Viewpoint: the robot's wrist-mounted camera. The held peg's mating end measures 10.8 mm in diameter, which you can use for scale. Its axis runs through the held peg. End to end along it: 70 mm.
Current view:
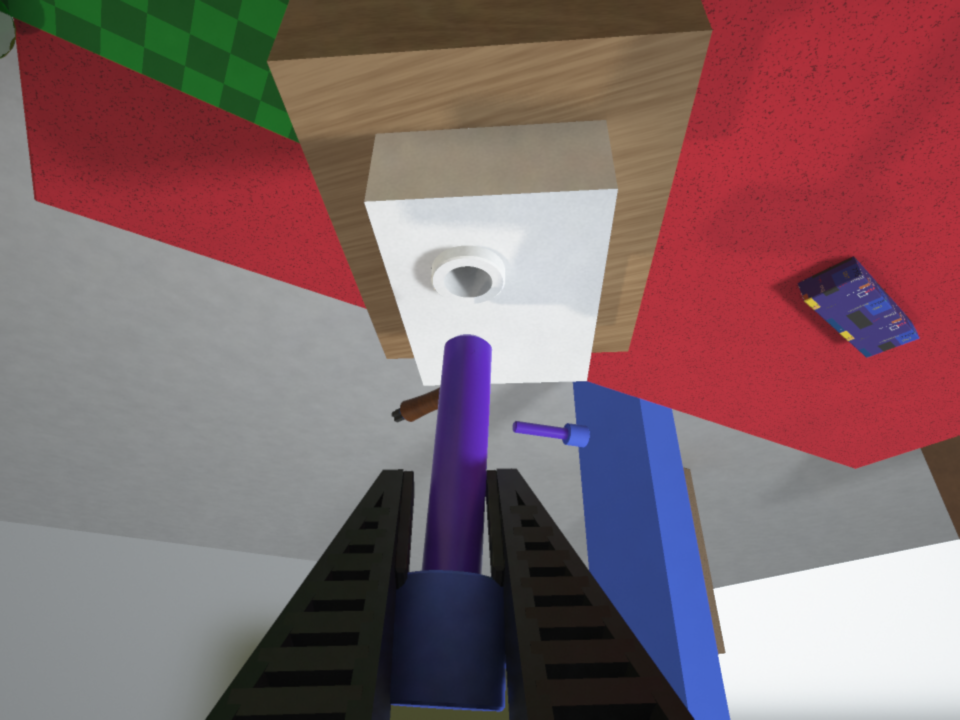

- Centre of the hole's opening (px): (468,282)
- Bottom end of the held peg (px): (468,344)
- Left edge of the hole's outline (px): (443,281)
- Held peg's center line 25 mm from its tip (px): (460,448)
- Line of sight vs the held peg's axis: 56°
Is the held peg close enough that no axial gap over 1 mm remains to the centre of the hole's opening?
No
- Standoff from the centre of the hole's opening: 12 mm
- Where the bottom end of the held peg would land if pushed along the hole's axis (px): (469,301)
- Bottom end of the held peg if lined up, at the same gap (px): (466,326)
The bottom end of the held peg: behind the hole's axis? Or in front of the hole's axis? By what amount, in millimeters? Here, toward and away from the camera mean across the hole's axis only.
7 mm behind
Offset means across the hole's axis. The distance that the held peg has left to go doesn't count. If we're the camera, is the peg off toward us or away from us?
away from us
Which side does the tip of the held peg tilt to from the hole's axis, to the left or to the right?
Right
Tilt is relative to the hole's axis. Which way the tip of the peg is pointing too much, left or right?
It points too much to the right.
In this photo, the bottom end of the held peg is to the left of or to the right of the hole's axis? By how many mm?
0 mm
